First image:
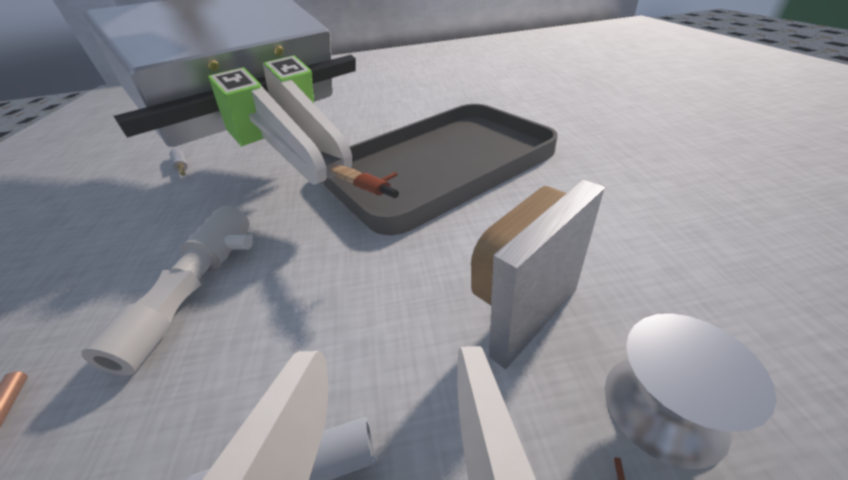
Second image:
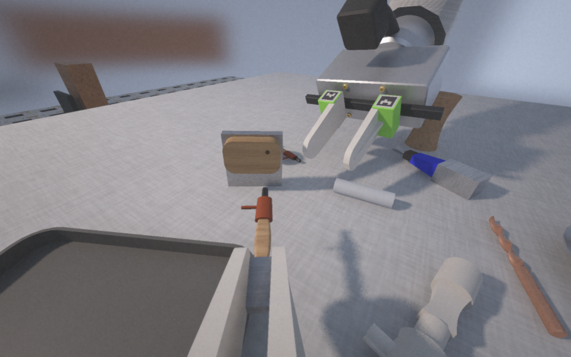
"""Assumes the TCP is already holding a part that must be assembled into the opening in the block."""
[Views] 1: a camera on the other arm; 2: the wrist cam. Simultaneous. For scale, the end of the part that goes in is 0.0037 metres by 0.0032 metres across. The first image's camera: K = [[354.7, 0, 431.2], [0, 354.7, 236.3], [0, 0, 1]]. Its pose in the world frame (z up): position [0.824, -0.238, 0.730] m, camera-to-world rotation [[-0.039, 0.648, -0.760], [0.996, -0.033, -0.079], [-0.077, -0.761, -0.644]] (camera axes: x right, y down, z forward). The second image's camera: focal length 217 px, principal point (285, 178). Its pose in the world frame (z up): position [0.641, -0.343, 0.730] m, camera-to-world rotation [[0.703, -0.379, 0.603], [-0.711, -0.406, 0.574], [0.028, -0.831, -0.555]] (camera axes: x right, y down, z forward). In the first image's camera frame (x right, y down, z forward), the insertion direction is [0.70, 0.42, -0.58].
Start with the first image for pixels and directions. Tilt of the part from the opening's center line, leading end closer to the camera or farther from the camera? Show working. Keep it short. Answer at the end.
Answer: Leading end at (396, 194)
50 mm back along its center line: (331, 166)
If it were straight, that would be at (328, 157)
The difference has a component of 6.2 px farther from the camera
At about 1.8 px/mm, that's 6.2 / 1.8 = 3.4 mm
Its tail end leans asin(3.4 / 50) = 4° that way, so its leading end points closer to the camera
So: closer
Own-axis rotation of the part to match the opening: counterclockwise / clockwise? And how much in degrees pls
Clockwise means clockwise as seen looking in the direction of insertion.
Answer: Unclear from this view: probably between 10 degrees clockwise and 35 degrees counterclockwise. A closer look or another angle would help.
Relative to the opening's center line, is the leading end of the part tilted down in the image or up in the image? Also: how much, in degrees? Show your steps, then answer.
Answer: Leading end at (396, 194)
50 mm back along its center line: (331, 166)
If it were straight, that would be at (328, 157)
The difference has a component of 7.0 px down in the image
At about 2.08 px/mm, that's 7.0 / 2.08 = 3.4 mm
Its tail end leans asin(3.4 / 50) = 4° that way, so its leading end points up in the image
So: 4 degrees up
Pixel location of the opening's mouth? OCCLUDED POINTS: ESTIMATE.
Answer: (491, 246)
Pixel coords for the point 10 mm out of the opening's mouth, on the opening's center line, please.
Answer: (467, 233)
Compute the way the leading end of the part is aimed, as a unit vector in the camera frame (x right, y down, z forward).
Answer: [0.69, 0.34, -0.63]
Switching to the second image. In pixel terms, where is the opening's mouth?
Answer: (267, 152)
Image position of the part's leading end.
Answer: (265, 188)
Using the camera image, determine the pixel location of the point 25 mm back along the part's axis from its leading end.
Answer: (263, 222)
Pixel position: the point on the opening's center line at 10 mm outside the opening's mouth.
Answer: (267, 158)
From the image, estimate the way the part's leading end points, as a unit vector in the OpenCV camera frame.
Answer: [-0.04, -0.63, 0.77]
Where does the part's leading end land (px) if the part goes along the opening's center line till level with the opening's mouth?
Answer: (267, 152)
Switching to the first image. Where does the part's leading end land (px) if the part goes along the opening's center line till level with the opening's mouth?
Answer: (491, 246)
